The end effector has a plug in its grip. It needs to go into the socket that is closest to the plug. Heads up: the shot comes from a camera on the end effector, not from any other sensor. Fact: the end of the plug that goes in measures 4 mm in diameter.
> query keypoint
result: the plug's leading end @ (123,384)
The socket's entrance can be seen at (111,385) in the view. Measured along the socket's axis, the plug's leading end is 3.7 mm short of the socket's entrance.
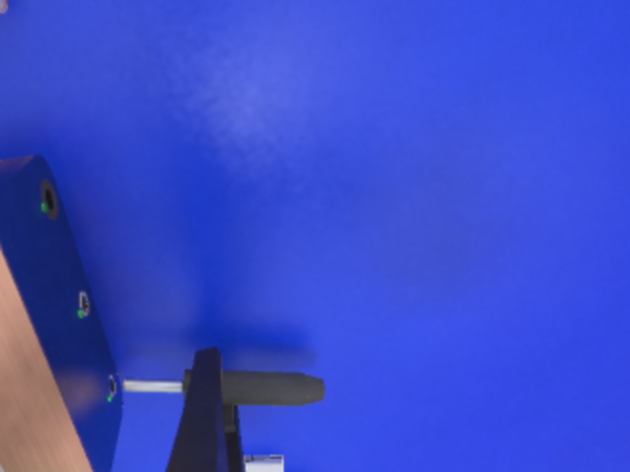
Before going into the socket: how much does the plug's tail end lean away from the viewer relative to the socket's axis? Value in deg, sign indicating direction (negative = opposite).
7
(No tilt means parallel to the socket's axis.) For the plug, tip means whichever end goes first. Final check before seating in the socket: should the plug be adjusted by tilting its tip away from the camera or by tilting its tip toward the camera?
It should be adjusted by tilting its tip 7° away from the camera.
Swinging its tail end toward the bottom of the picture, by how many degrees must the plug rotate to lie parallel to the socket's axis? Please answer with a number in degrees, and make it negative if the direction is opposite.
-8
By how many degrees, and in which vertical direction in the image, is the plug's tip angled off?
8° up
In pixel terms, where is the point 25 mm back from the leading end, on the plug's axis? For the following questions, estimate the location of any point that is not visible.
(207,386)
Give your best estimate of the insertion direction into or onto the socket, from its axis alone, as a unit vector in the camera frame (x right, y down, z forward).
[-0.99, 0.12, 0.07]
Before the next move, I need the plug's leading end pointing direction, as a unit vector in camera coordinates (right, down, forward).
[-1.00, -0.03, -0.04]
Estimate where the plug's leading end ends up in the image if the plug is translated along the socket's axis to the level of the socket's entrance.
(111,386)
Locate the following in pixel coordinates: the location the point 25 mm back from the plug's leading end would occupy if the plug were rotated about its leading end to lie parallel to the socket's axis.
(206,375)
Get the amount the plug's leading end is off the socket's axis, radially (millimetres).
0.3 mm
